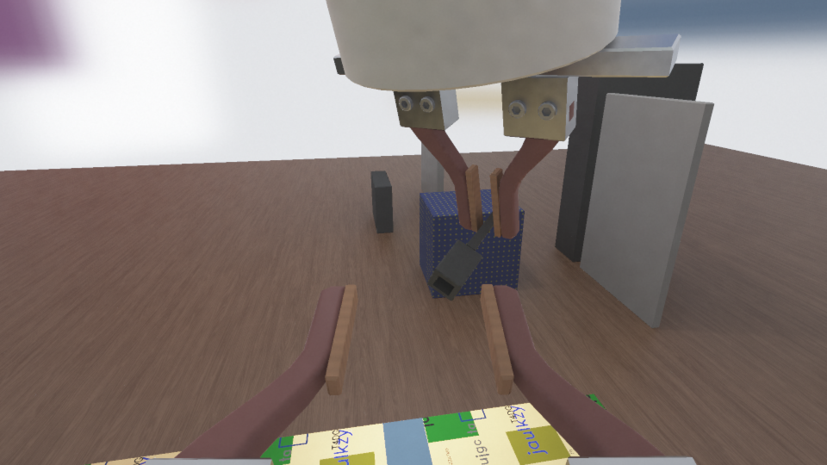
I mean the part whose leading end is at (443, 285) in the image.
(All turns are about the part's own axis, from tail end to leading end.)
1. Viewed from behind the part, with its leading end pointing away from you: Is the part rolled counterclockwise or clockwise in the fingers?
Counterclockwise
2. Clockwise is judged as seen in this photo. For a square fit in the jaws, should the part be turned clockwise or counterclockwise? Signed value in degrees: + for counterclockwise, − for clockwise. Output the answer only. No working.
29.6
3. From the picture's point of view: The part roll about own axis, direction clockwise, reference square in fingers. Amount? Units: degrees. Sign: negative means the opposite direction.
29.6
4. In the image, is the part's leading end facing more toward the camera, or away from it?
Toward
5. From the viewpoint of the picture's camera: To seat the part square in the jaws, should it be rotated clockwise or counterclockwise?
Counterclockwise
